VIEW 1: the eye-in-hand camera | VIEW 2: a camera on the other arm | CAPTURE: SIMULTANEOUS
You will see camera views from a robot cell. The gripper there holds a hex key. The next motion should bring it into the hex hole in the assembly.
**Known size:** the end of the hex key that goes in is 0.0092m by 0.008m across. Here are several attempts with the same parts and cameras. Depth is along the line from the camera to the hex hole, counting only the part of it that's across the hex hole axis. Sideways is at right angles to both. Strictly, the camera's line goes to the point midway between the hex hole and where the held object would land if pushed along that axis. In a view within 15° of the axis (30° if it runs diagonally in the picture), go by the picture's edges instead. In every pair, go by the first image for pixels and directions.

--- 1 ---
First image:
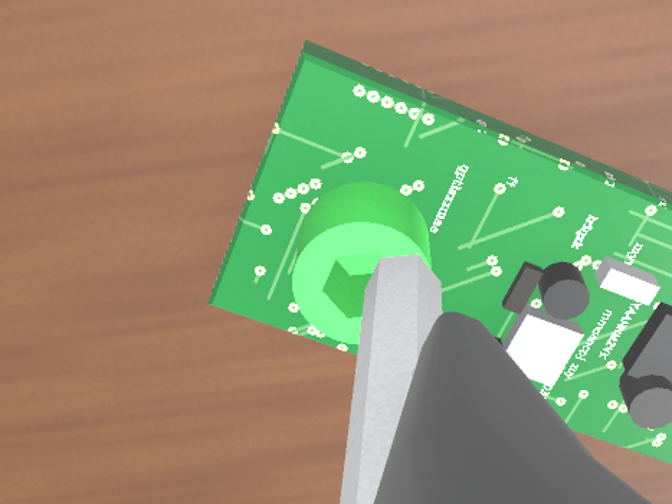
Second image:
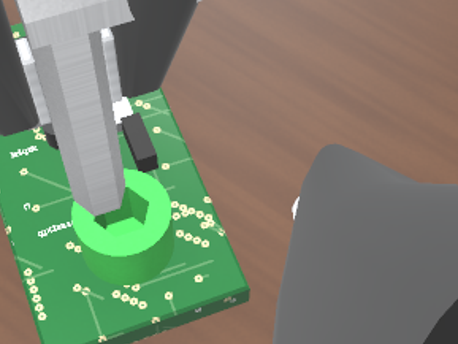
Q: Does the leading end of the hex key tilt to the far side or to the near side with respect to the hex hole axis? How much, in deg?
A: Far side, 1°
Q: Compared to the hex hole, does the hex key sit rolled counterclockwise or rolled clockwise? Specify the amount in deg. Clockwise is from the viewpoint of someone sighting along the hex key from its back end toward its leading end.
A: 0°
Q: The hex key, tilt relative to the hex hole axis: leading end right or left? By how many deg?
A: Right, 2°
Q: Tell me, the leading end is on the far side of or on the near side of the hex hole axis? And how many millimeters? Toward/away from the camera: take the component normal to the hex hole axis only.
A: Near side, 0.5 mm
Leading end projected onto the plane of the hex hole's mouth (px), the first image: (403, 282)
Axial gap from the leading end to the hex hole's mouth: 0.3 mm

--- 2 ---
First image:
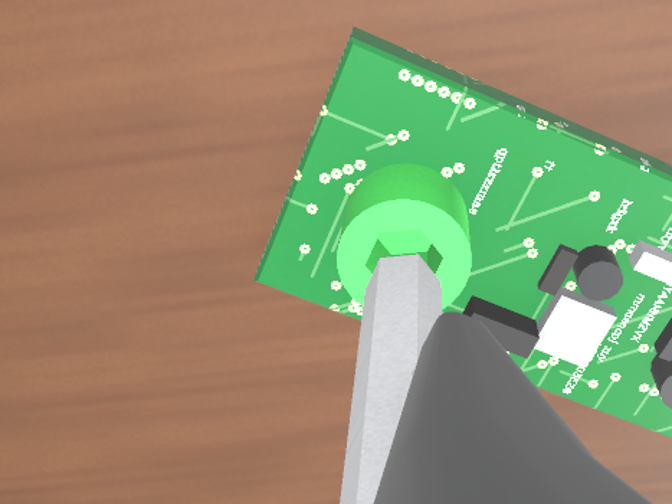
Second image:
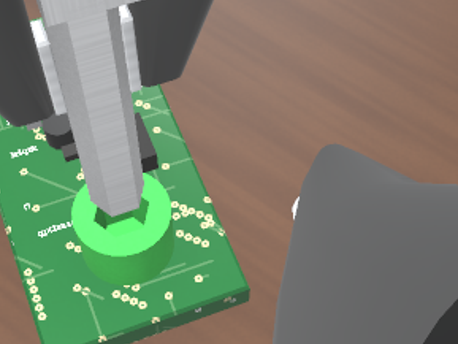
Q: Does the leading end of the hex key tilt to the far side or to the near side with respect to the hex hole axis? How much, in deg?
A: 0°
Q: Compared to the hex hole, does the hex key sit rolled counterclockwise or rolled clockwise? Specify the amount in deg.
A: 0°
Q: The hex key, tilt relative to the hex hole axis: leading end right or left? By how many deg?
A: 0°
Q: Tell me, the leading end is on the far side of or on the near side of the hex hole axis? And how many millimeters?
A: 0.0 mm
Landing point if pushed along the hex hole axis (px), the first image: (404, 261)
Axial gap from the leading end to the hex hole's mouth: 5.8 mm

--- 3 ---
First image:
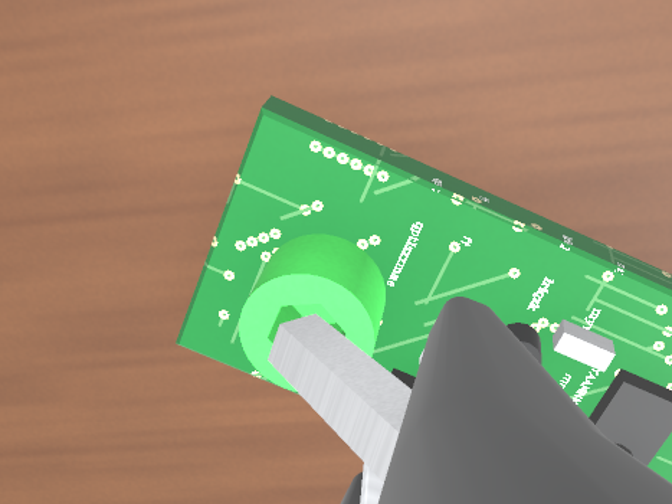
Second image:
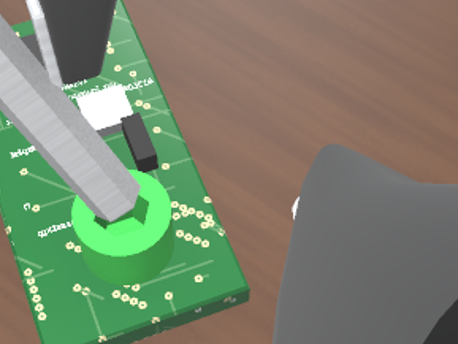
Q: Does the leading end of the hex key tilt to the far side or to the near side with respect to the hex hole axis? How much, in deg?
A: Far side, 22°
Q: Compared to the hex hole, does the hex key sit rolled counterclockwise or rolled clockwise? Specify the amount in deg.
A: 0°
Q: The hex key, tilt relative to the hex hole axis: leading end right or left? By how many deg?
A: Left, 25°
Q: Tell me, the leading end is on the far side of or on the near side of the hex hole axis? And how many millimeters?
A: 0.0 mm
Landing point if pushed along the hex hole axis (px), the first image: (306, 336)
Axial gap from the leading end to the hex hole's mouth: 2.8 mm

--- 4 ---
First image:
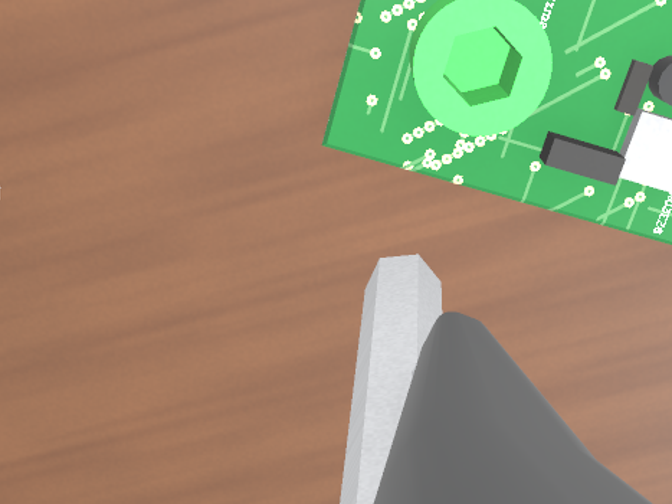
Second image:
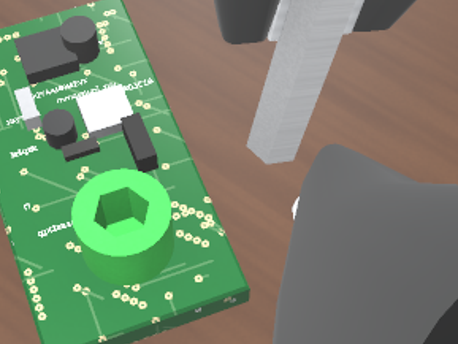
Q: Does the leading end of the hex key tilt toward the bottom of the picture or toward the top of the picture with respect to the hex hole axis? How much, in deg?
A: Up, 8°
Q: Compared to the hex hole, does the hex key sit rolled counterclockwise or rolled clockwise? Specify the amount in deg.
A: Clockwise, 7°
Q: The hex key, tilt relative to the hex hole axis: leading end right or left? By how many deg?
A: Right, 3°
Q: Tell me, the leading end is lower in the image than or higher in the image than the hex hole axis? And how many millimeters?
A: Lower, 24.2 mm
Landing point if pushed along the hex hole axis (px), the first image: (400, 256)
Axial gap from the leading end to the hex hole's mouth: 10.2 mm

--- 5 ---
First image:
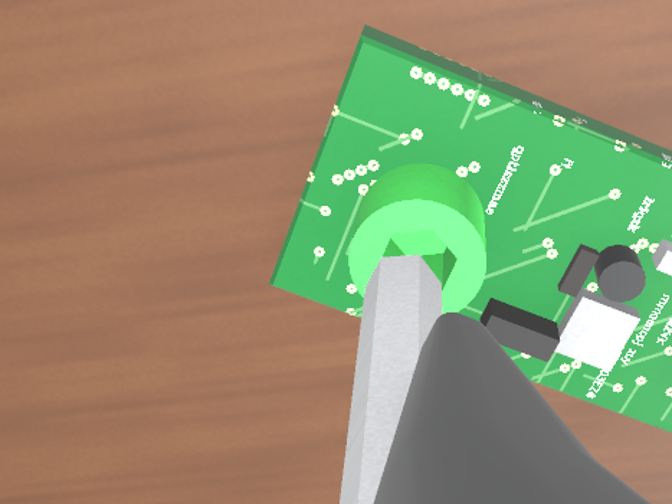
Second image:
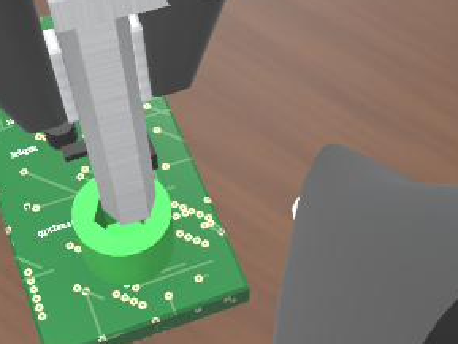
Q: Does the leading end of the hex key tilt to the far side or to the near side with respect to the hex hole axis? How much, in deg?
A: 0°
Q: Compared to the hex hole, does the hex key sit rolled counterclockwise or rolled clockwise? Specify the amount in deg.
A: Clockwise, 4°
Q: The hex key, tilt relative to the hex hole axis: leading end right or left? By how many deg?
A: Left, 2°
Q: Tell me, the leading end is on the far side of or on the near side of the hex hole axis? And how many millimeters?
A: Far side, 1.2 mm
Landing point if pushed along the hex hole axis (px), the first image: (404, 270)
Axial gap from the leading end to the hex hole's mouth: 3.4 mm

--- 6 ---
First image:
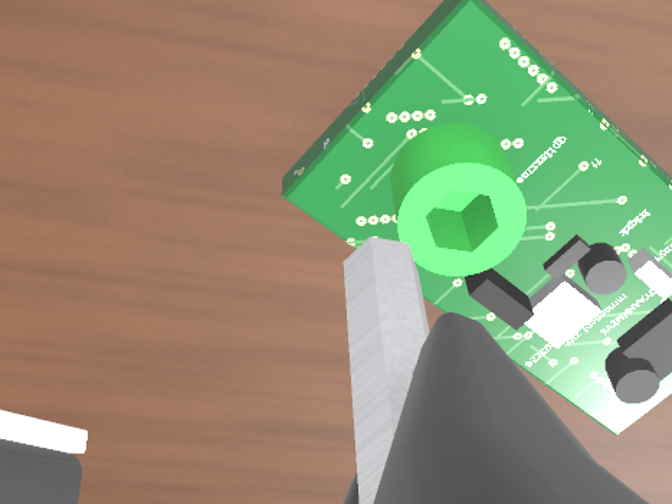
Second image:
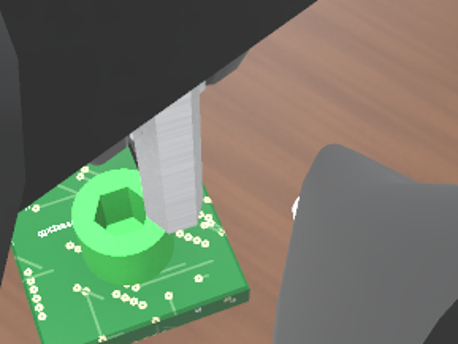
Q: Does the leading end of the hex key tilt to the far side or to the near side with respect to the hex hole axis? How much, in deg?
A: 0°
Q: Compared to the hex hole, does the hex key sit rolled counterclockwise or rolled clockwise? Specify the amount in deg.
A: Clockwise, 2°
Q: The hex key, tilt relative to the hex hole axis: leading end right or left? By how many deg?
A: 0°
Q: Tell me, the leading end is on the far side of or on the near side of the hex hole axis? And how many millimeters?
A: Near side, 3.1 mm
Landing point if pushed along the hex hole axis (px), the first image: (375, 218)
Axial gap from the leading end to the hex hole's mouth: 11.2 mm
